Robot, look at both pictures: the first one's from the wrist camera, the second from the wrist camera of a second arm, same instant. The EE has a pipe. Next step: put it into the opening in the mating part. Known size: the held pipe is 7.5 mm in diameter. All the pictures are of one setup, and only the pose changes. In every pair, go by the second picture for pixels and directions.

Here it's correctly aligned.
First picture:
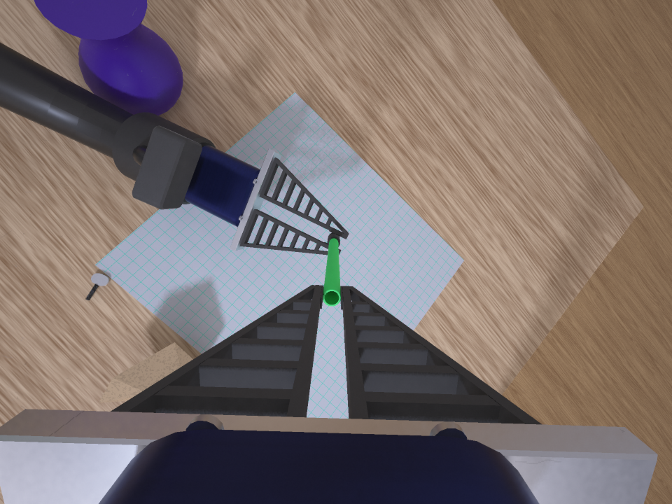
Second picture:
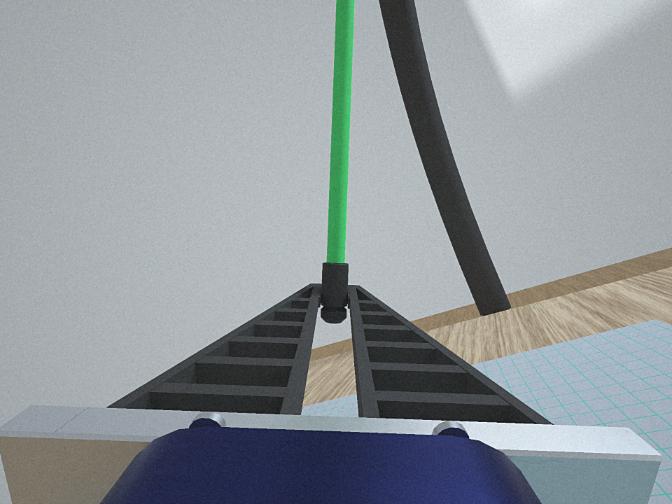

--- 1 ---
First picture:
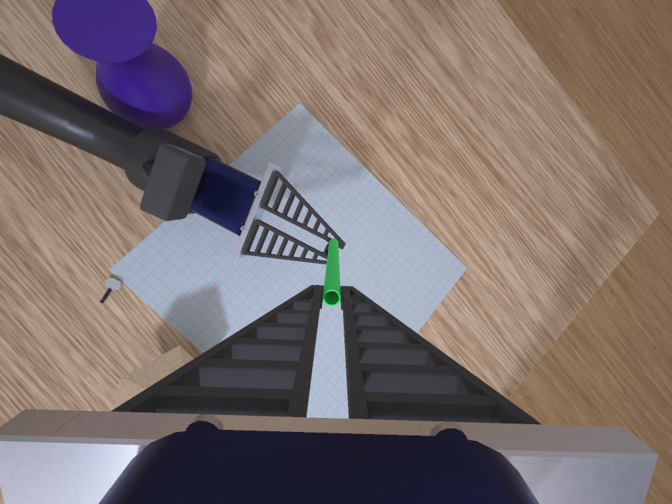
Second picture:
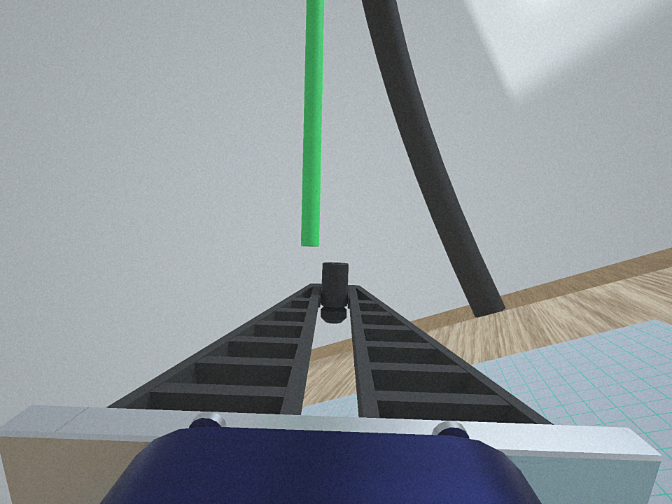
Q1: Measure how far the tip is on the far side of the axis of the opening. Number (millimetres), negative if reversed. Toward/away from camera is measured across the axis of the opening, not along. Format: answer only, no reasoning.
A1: -0.4
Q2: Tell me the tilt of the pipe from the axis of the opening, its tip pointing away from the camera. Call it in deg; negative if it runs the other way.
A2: -3
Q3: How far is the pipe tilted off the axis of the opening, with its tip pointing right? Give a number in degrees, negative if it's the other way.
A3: 1
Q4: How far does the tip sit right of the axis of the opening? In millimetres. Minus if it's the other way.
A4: -10.6
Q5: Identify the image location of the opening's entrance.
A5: (335, 262)
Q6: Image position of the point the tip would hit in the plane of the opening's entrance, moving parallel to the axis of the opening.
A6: (309, 262)

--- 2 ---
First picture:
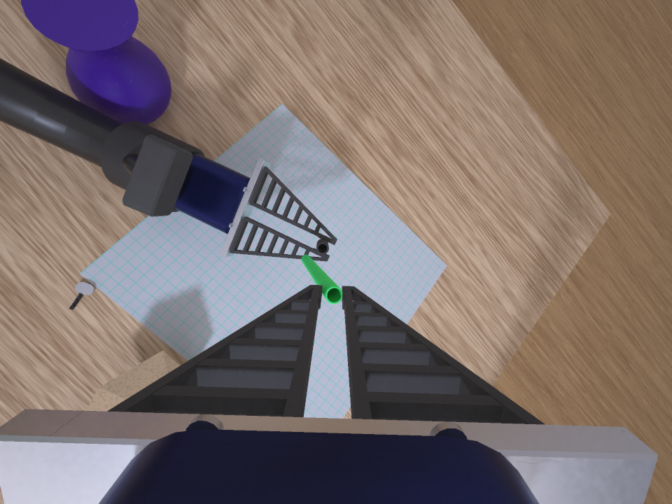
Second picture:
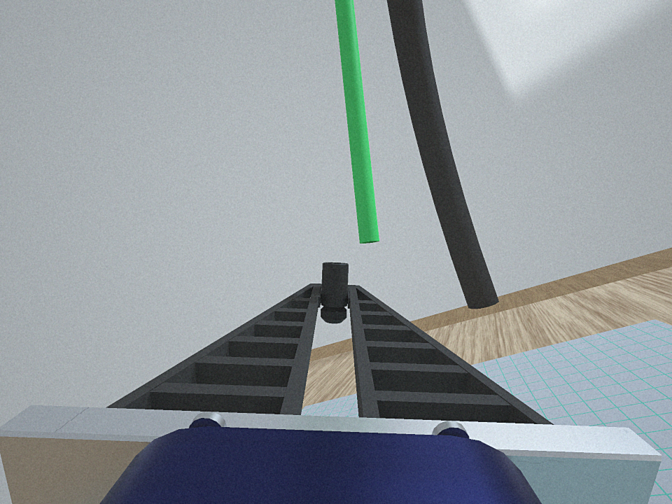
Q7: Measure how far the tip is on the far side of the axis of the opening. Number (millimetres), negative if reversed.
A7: -9.0
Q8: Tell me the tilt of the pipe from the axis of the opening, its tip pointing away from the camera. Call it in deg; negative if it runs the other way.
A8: -5
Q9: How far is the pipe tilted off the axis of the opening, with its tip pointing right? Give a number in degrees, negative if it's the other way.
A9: 8
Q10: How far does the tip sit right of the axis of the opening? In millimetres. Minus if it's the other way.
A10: 12.9
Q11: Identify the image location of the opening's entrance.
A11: (335, 262)
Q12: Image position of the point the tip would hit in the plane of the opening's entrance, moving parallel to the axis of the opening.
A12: (368, 265)

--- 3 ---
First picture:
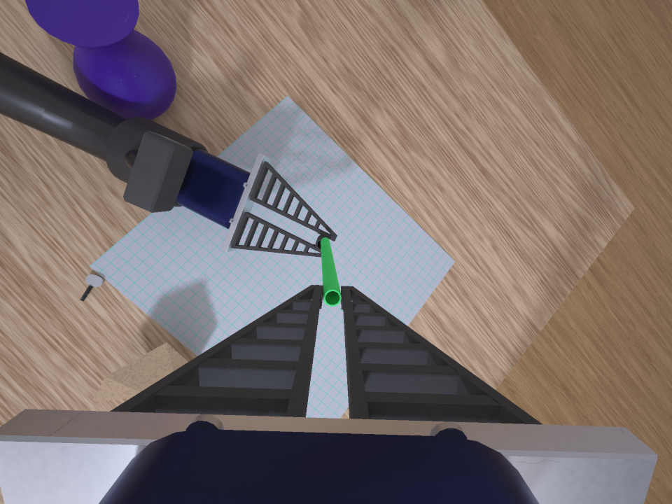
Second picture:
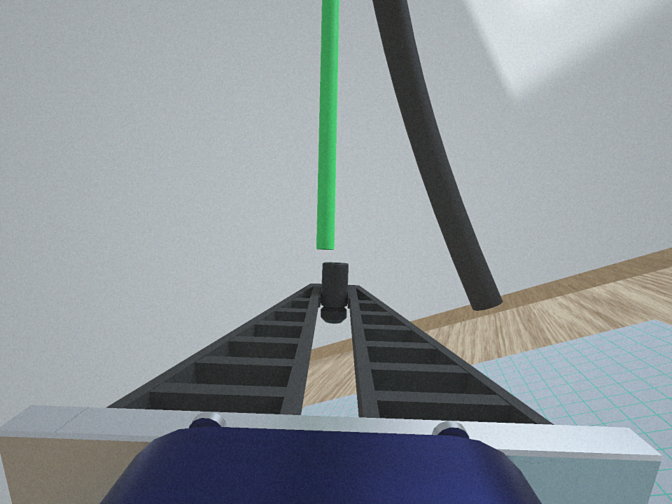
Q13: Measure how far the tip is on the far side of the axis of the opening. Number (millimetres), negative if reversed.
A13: 1.5
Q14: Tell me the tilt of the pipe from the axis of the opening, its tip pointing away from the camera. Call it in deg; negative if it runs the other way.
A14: -3
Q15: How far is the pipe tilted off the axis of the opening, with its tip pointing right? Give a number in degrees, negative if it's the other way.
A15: 1
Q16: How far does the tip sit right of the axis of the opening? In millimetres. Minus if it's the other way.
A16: -4.4
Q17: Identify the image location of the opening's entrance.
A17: (335, 262)
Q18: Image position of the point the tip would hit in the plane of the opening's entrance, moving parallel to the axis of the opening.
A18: (324, 262)

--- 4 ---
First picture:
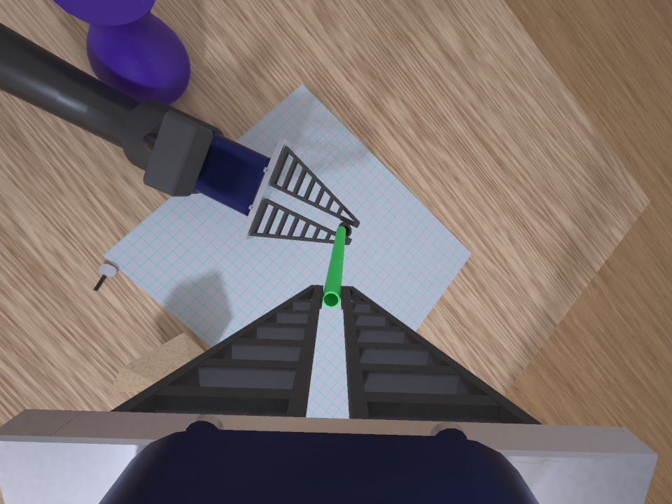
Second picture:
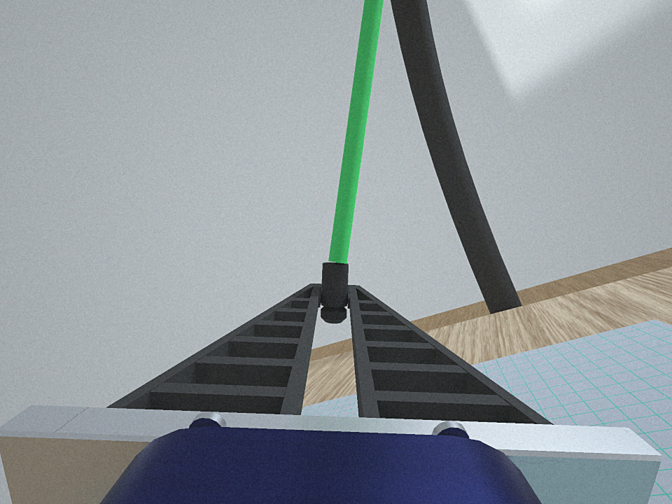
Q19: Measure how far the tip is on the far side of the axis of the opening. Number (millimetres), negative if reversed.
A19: -3.2
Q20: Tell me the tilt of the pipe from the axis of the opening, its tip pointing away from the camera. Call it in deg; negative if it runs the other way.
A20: 1
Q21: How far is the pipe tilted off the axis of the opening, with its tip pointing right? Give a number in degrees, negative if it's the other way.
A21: -6
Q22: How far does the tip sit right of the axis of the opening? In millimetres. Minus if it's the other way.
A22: 0.8
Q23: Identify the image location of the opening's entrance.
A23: (335, 262)
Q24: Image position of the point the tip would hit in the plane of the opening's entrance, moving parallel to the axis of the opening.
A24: (337, 263)

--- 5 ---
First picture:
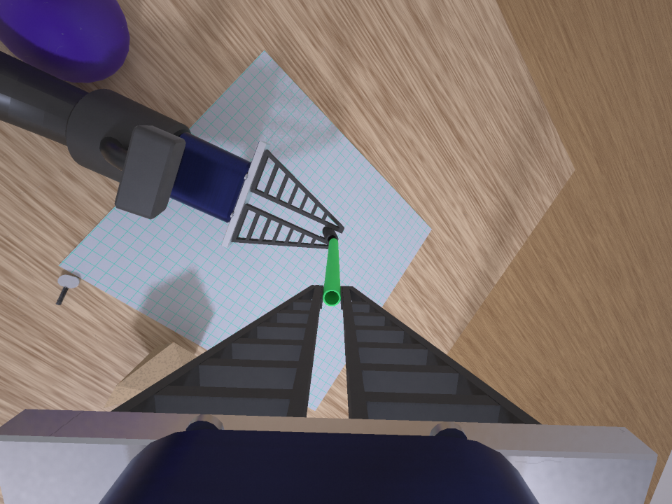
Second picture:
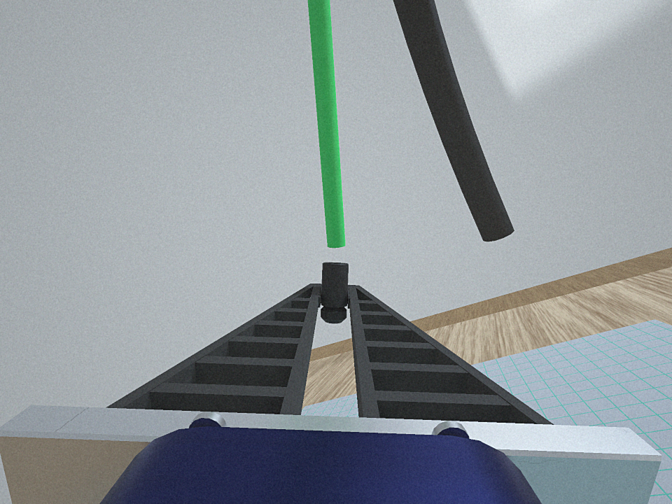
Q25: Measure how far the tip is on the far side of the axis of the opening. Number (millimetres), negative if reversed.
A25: 0.1
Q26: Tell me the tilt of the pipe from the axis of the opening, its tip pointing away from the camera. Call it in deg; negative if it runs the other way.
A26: 14
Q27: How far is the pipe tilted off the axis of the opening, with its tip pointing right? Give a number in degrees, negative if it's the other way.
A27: 6
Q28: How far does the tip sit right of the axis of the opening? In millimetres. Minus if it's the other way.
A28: 0.1
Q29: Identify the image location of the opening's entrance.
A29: (335, 262)
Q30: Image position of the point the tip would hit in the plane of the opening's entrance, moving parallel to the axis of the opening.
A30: (335, 262)
